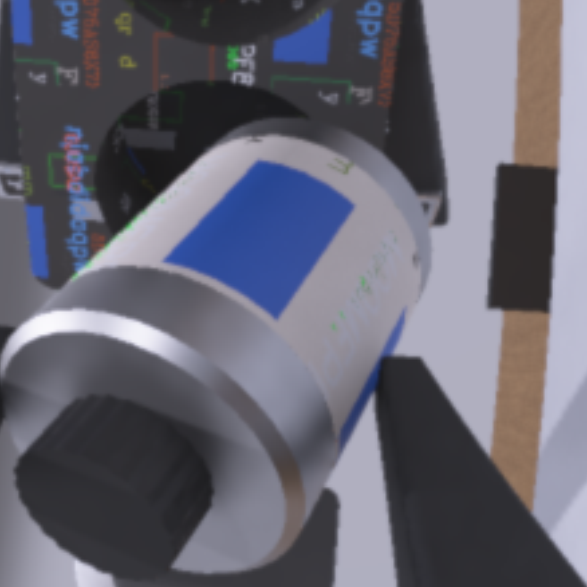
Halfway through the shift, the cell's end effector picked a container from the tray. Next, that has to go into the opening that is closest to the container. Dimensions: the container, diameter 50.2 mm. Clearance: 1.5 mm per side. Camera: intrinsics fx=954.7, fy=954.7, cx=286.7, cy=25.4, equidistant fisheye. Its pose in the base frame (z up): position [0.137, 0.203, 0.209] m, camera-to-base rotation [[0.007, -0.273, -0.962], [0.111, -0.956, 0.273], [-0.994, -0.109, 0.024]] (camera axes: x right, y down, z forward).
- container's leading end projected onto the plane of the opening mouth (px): [310, 187]
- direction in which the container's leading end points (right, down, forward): [0.38, -0.31, 0.87]

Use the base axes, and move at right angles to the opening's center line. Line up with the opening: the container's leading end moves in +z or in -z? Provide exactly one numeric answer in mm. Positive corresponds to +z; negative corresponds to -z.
19

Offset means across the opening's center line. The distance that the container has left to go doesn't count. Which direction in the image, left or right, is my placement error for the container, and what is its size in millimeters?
Right, 19 mm

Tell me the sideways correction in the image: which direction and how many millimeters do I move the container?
Left, 19 mm
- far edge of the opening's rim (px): [214, 288]
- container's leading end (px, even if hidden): [310, 229]

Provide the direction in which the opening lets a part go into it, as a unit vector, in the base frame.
[-0.78, 0.63, 0.05]

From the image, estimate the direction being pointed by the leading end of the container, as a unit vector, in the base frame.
[-0.75, 0.58, -0.32]

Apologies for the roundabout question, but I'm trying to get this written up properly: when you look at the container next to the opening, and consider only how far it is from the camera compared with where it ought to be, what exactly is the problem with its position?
It's too close to the camera
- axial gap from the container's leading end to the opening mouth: 15 mm
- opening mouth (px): [217, 191]

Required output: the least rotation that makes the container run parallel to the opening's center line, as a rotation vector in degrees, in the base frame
[13, 17, -1]
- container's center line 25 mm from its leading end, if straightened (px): [311, 311]
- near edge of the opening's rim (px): [221, 80]
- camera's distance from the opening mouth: 20.3 cm
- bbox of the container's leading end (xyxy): [206, 123, 424, 325]
